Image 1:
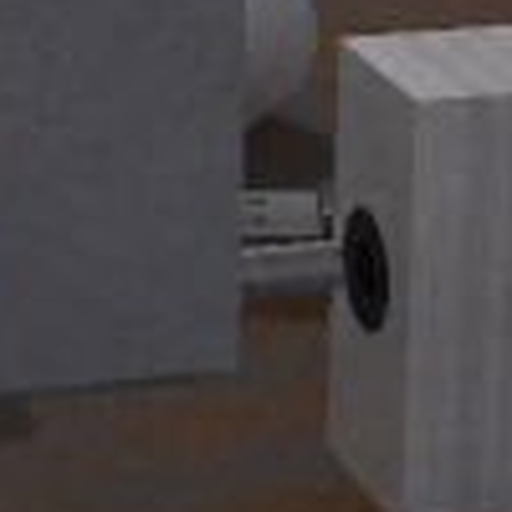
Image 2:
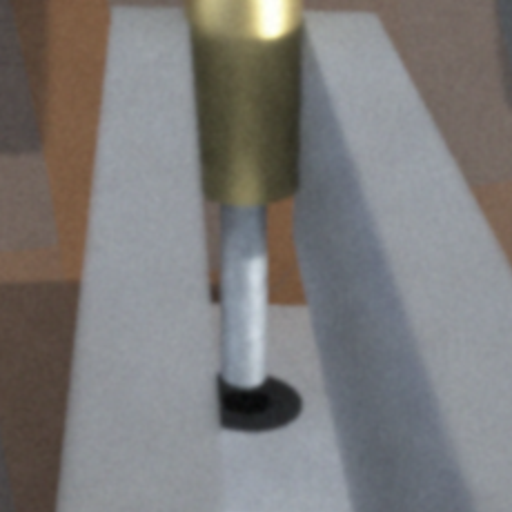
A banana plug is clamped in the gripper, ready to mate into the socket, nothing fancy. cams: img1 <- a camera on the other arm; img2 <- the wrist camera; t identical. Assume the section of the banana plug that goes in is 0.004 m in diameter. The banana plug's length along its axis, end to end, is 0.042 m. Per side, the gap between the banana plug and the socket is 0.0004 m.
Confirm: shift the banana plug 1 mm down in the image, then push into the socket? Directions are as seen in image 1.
Yes. It's already straight, so go ahead.
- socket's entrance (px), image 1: [365, 270]
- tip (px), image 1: [339, 265]
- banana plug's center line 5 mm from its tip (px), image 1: [280, 271]
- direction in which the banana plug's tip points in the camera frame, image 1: [0.95, -0.06, 0.31]
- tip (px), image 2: [243, 380]
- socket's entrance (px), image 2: [245, 401]
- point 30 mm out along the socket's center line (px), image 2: [256, 69]
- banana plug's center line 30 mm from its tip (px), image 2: [242, 46]
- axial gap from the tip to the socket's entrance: 2 mm
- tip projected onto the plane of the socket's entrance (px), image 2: [243, 405]
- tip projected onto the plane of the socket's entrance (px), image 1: [367, 262]
